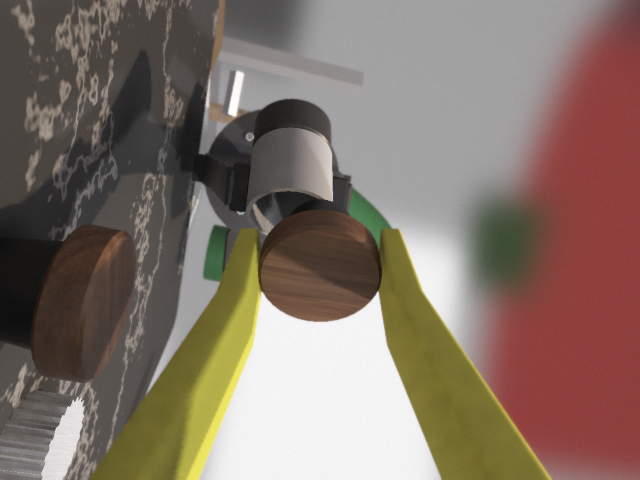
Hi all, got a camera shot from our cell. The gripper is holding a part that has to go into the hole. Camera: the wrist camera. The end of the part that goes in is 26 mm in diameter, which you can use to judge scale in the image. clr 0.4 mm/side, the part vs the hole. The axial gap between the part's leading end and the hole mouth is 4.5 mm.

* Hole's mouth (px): (289, 215)
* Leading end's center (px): (319, 228)
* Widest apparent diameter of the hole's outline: 78 px
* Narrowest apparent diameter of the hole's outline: 46 px
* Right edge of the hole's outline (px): (328, 216)
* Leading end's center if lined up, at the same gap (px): (289, 226)
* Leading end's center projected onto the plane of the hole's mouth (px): (319, 218)
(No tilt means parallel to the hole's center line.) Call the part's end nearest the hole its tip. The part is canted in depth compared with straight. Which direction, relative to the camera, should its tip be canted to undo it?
Toward the camera
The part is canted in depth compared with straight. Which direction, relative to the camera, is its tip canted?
Away from the camera
